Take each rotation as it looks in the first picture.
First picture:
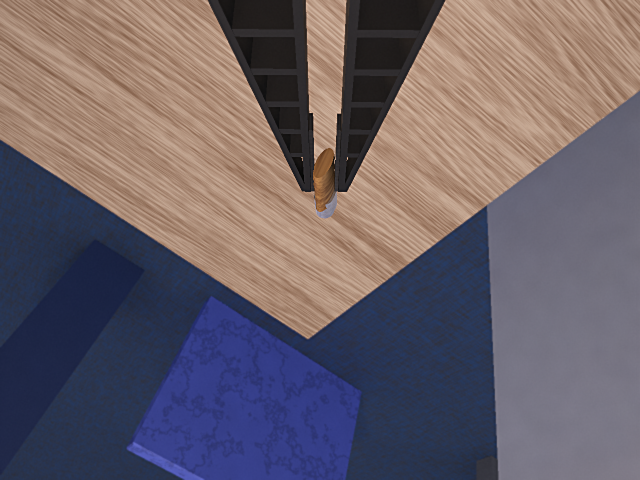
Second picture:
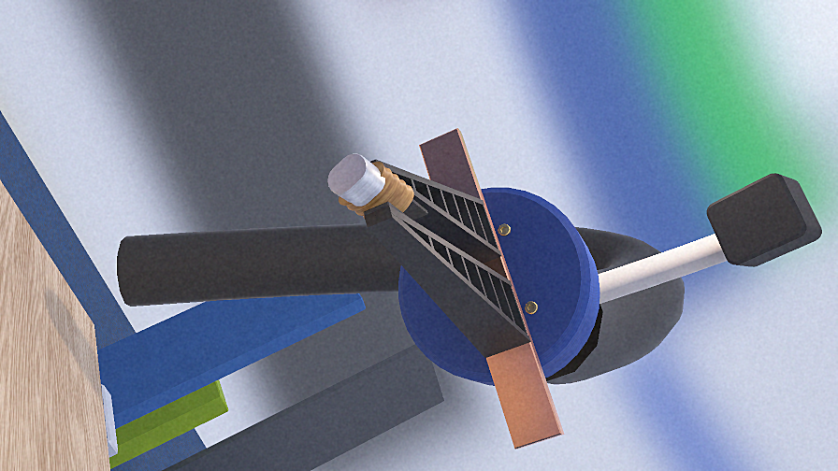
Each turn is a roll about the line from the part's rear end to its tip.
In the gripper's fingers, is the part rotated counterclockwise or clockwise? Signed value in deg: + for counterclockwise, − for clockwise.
-21.3
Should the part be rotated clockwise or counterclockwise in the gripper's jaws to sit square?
counterclockwise
